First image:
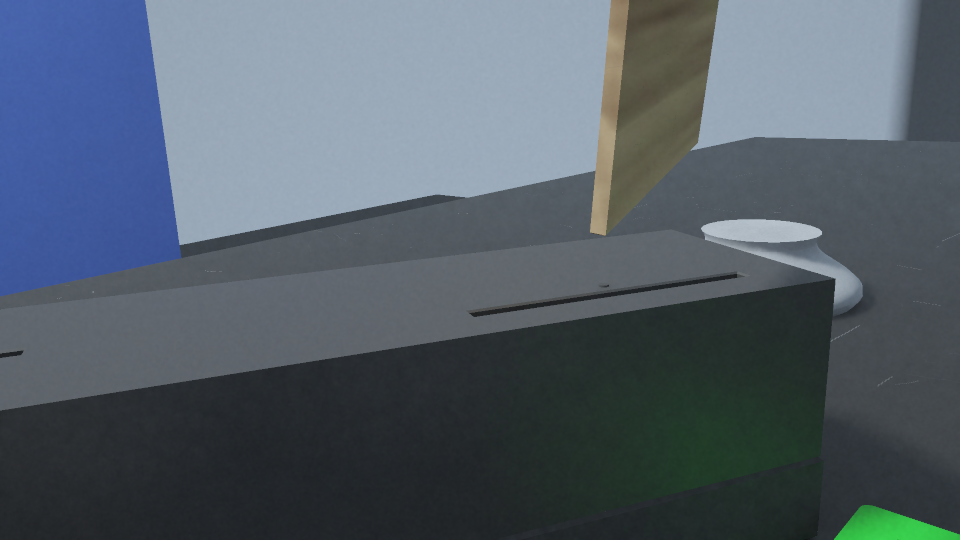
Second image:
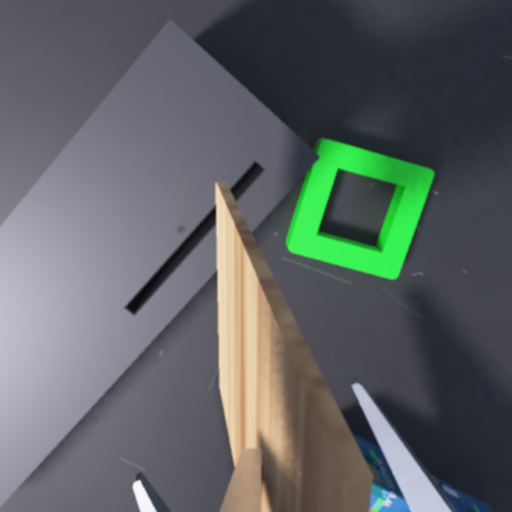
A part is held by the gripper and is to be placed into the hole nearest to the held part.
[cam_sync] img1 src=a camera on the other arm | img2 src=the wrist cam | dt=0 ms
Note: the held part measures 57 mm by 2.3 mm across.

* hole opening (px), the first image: (616, 292)
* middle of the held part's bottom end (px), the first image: (653, 180)
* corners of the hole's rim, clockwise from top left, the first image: (468, 311), (737, 271), (748, 275), (475, 316)
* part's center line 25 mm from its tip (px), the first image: (673, 24)
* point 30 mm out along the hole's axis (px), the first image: (618, 131)
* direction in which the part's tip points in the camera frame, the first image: [-0.02, 0.91, 0.42]
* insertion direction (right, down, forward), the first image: [0.04, 0.97, 0.25]
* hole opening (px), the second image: (193, 240)
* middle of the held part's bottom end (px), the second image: (222, 290)
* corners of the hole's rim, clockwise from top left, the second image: (256, 161), (264, 169), (134, 314), (125, 307)
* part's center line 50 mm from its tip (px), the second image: (260, 431)
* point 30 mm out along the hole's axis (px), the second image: (184, 271)
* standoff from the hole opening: 22 mm
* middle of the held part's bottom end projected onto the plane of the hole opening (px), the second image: (223, 264)
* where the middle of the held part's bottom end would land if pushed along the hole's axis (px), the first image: (650, 308)
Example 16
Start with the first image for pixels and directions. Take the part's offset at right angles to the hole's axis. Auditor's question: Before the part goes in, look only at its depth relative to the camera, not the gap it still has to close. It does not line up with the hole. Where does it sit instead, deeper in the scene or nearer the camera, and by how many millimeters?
Nearer the camera, 10 mm
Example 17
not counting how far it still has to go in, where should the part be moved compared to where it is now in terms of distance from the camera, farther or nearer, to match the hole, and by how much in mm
farther, 10 mm
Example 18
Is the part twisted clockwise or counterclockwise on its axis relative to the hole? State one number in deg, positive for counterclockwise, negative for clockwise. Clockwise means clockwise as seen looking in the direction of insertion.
42
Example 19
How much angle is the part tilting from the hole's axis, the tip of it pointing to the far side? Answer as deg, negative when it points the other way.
9
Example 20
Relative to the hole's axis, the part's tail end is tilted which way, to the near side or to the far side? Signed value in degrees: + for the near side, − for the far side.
9
